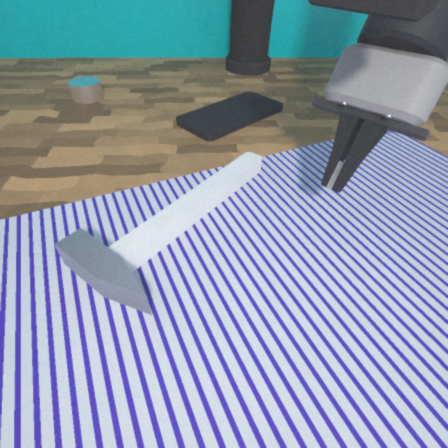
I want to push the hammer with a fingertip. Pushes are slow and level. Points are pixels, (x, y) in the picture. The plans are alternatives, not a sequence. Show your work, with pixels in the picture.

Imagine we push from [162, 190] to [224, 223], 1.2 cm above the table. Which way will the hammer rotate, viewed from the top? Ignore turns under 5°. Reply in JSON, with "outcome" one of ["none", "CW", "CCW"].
Center of mass: [115, 257]
Looking along the push, its line passes 8.3 cm left of the center of mass.
Pushing on the left turns it clockwise.
Answer: {"outcome": "CW"}

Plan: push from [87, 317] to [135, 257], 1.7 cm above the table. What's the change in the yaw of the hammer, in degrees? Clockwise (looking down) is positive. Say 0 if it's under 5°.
Center of mass: [115, 257]
Looking along the push, its line passes 1.8 cm right of the center of mass.
Pushing on the right turns it counterclockwise.
Answer: -40
